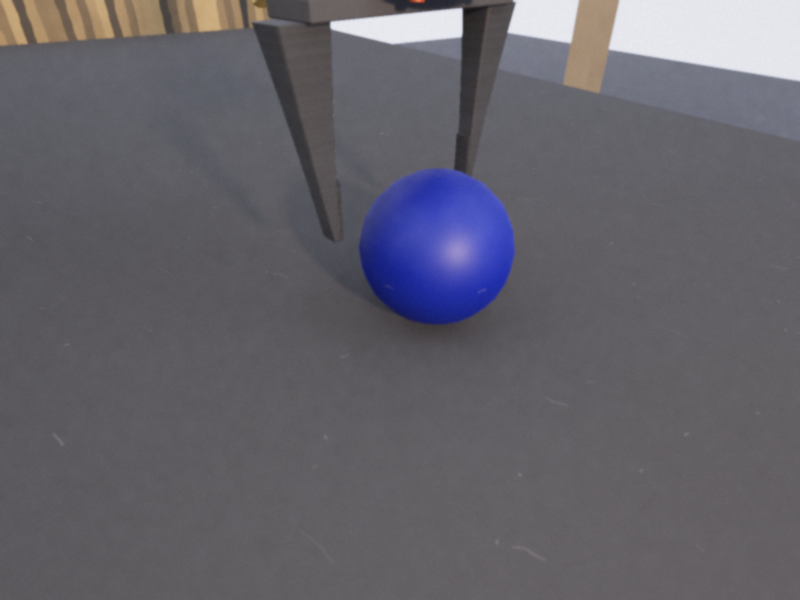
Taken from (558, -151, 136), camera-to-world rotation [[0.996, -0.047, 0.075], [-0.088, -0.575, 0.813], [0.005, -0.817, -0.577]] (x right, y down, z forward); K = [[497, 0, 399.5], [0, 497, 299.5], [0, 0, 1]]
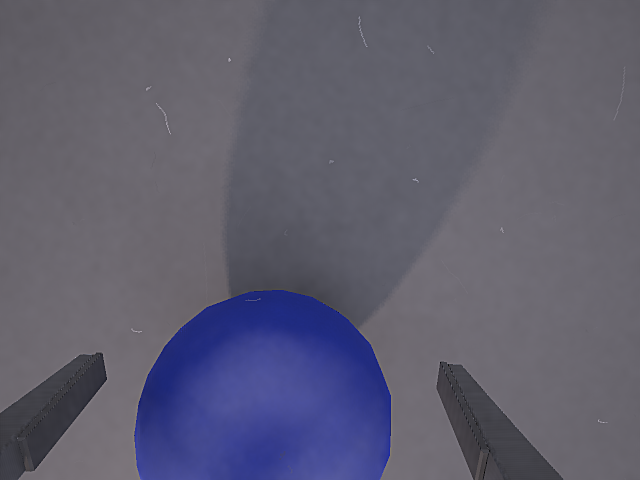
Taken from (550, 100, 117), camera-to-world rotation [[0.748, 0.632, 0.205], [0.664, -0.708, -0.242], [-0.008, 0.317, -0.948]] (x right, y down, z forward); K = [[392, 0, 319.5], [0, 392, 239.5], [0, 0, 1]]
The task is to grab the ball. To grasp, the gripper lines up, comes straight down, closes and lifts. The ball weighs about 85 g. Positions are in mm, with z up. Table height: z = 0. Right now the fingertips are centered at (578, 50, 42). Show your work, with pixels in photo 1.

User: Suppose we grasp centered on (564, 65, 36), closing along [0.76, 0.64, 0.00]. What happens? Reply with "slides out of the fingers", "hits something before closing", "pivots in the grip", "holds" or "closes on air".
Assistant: Open fingertips: (305, 234) and (425, 186)
Their height above the table: 36 mm
Way in: clear.
Between the pads: nothing. They close 6 mm to the side of it.
Answer: closes on air
